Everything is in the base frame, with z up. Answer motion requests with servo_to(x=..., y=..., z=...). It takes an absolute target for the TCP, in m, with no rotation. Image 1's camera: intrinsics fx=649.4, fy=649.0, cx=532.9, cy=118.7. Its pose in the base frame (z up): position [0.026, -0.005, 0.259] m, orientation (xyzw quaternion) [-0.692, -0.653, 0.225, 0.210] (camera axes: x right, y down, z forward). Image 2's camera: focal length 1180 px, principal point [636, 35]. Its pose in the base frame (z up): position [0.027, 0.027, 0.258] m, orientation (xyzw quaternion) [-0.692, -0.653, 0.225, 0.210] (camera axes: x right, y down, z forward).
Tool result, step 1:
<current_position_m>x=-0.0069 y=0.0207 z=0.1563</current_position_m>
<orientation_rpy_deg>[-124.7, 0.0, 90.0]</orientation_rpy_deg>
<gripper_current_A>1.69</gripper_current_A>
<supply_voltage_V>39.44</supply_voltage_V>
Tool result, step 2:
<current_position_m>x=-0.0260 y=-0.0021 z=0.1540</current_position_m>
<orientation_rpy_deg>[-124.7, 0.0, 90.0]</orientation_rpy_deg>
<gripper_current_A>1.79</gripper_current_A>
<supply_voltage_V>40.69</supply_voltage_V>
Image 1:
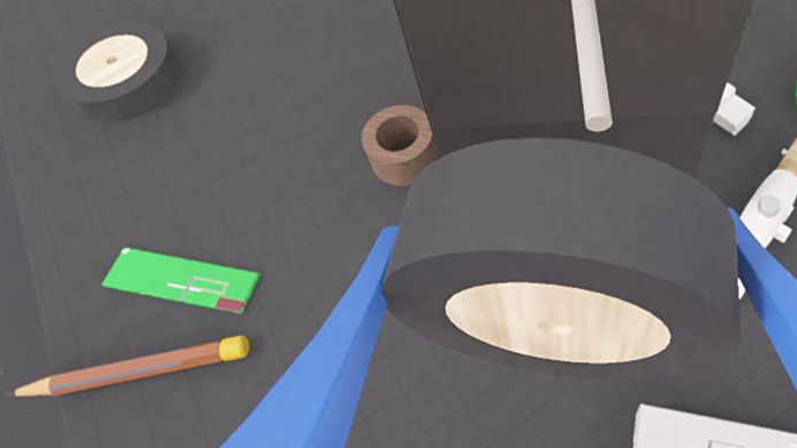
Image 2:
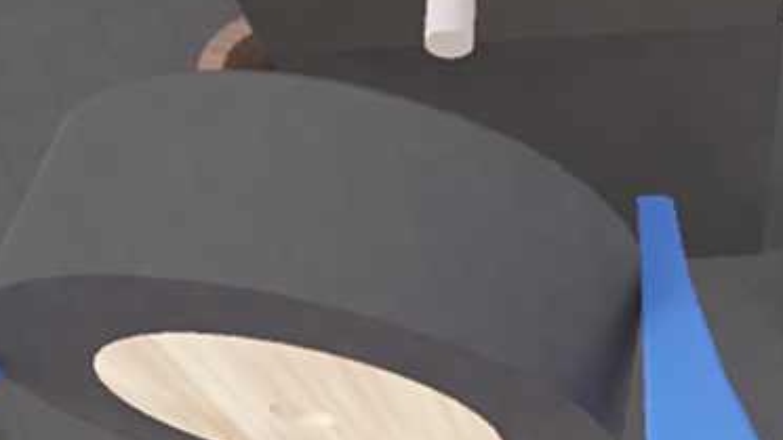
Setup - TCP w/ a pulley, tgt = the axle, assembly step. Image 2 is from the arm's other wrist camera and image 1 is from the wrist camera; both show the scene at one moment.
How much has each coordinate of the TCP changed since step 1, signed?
x=-0.0191 y=-0.0228 z=-0.0023

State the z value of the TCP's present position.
0.1540
